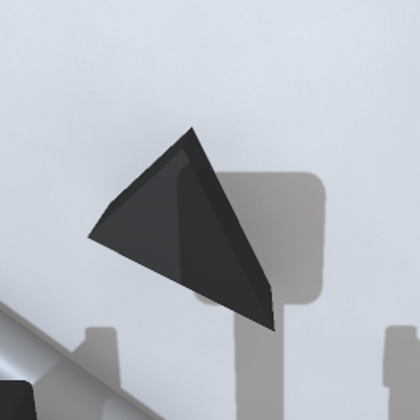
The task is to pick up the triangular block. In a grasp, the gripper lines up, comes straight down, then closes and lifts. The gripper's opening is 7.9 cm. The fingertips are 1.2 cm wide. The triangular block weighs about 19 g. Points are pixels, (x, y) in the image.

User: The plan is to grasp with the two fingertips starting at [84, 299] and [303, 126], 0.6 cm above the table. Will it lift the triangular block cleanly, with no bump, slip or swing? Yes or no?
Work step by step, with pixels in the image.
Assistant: Way in: clear.
The fingers overlap it by 2.0 cm from their tips.
Width at the pads: 2.5 cm
Once gripped, the pads press on it about 20° from head-on.
Weight: about 19 g
Center of mass: [188, 224], 0.0 cm horizontally from the middle of where it's gripped
The pads can hold that.
Answer: Yes
